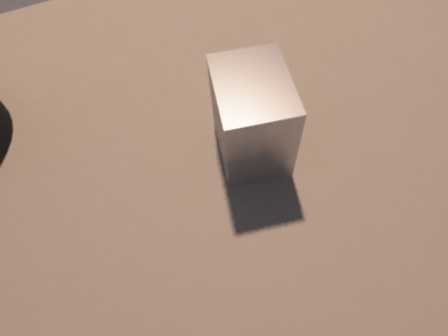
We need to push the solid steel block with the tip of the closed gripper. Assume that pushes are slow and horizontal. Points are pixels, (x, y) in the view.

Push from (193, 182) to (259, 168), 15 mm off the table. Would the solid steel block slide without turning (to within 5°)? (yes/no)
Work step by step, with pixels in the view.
In the view, it goes mostly right.
The center of mass is at (252, 119). Projected to the push's height, it's at (251, 132).
The push's line passes below the center of mass.
Pushing right, below the center of mass, turns it counterclockwise.
Answer: no
